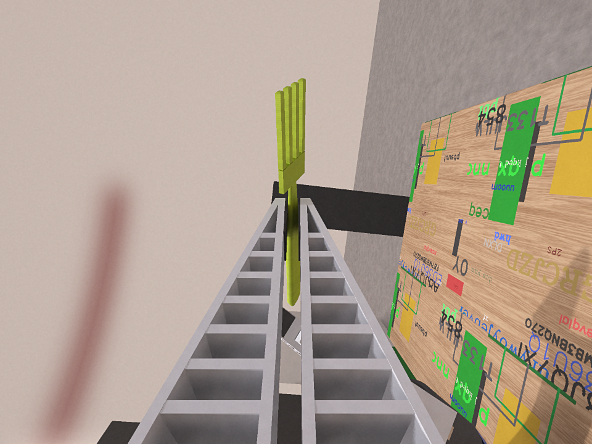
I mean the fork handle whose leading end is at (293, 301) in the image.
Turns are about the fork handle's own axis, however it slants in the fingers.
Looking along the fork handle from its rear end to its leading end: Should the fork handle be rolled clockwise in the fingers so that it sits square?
no
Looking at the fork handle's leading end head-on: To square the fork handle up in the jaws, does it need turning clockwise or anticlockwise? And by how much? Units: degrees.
26.7° clockwise
